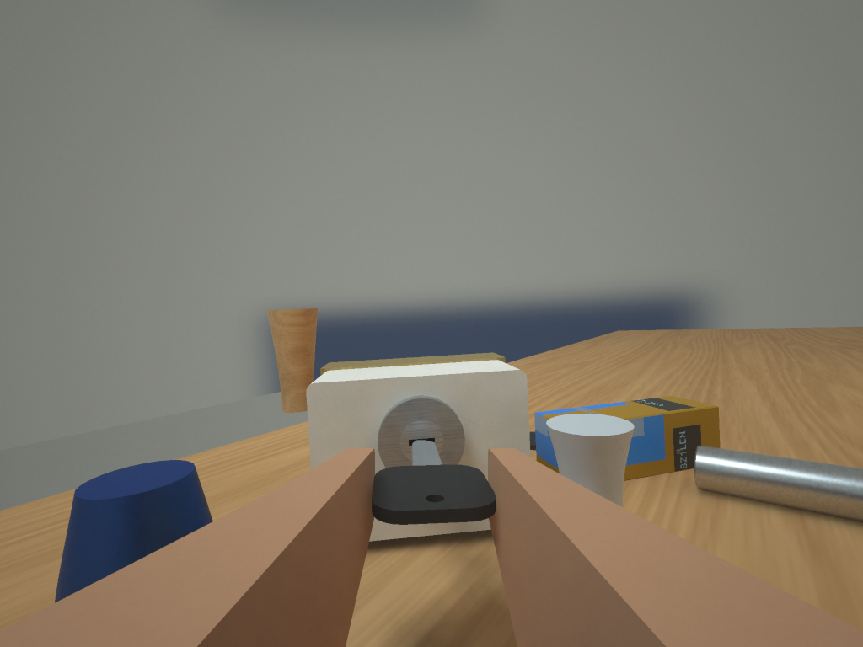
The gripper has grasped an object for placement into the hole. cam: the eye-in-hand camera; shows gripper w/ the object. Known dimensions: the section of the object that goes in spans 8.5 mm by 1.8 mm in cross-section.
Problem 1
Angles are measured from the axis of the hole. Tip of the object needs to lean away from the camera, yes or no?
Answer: No

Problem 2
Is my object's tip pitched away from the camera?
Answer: Yes.

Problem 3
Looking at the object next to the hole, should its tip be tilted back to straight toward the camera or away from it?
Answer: Its tip should be tilted back toward the camera.
